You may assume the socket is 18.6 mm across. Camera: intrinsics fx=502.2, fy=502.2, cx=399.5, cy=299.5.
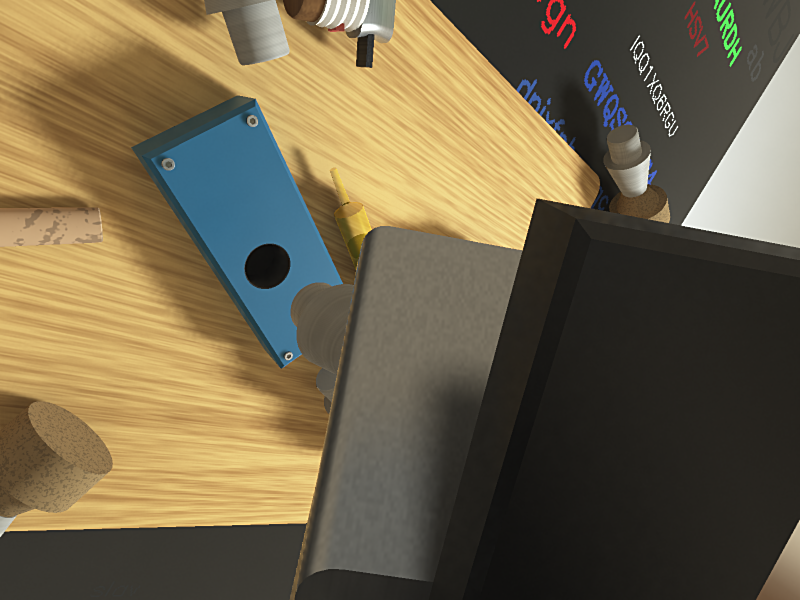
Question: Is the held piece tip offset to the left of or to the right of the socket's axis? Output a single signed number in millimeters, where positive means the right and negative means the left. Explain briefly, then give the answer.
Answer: Tip at (314, 306), socket at (267, 266)
Gap along the axis ≈ 43.4 mm
Pushed straight in, it lands at (266, 266)
Its miss has a component of 1.7 px to the left
Scale that way ≈ 2.43 px/mm
Offset = 1.7 / 2.43 = 0.7 mm
Final answer: -0.7
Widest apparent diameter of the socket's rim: 46 px
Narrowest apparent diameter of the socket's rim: 41 px
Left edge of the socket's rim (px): (245, 271)
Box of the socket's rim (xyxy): [245, 244, 289, 288]
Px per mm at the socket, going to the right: 2.4
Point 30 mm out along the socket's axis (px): (299, 292)
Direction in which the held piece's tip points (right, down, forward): [-0.57, -0.36, 0.74]
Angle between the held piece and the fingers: 36 degrees
